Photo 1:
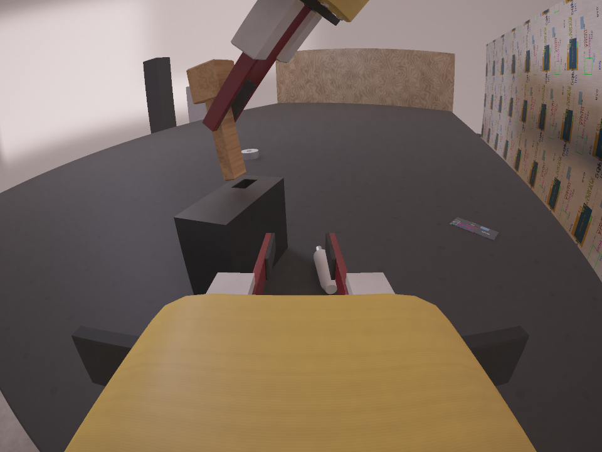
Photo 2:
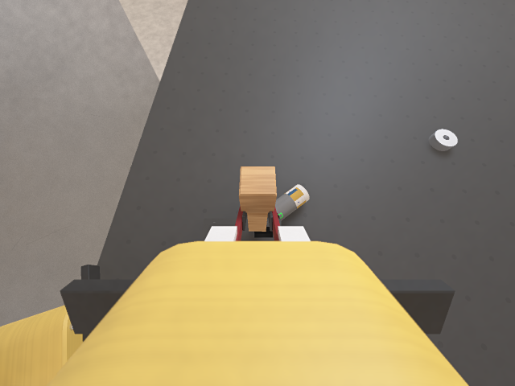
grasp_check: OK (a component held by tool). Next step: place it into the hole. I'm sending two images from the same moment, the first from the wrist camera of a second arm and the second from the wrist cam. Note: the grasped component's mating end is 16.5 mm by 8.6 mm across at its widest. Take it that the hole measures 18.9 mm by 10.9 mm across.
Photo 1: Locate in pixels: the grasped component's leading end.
[235, 177]
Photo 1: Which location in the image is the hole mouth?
[244, 183]
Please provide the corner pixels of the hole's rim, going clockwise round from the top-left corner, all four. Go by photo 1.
[231, 187], [244, 178], [257, 179], [244, 188]
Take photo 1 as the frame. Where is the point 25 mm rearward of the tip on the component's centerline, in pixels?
[227, 142]
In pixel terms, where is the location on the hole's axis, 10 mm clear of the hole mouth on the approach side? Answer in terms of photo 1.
[243, 170]
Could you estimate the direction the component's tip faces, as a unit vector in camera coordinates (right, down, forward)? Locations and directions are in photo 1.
[0.18, 0.90, 0.38]
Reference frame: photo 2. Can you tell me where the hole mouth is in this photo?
[263, 232]
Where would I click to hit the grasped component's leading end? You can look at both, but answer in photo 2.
[257, 227]
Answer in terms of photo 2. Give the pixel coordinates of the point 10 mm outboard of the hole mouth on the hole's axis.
[263, 229]
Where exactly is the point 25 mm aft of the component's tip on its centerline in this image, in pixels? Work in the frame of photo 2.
[257, 216]
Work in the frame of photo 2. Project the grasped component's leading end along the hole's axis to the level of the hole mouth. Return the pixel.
[257, 229]
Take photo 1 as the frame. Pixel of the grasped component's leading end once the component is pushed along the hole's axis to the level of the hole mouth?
[236, 186]
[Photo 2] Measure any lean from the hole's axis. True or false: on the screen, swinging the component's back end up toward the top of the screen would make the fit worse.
True
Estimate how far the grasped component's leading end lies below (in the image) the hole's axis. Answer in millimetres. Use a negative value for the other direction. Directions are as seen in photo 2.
-3.0
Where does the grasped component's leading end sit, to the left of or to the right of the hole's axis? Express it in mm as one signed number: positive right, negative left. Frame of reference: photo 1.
-5.8
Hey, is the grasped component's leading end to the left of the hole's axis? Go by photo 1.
Yes
